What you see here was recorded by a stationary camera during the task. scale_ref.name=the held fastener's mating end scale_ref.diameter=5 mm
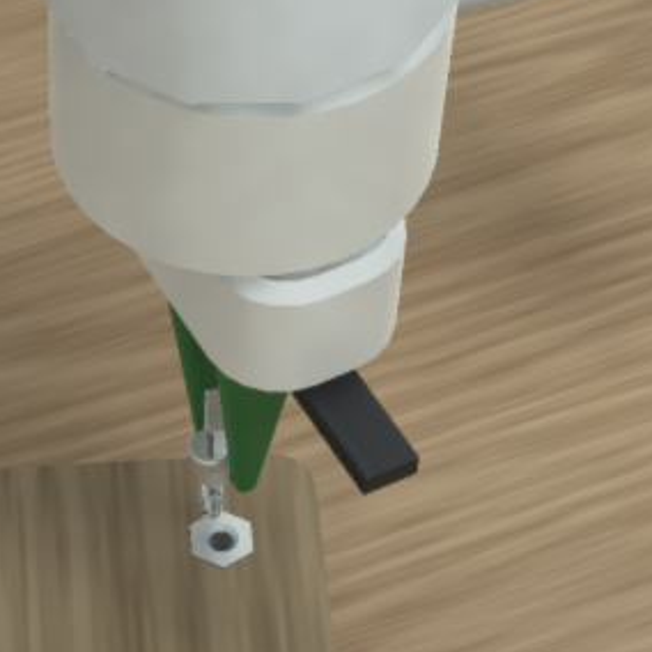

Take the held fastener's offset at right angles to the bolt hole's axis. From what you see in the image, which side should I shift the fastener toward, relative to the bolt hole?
The right
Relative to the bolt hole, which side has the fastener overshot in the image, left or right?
Left
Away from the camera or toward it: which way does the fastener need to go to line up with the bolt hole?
toward
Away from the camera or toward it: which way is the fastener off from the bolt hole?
away
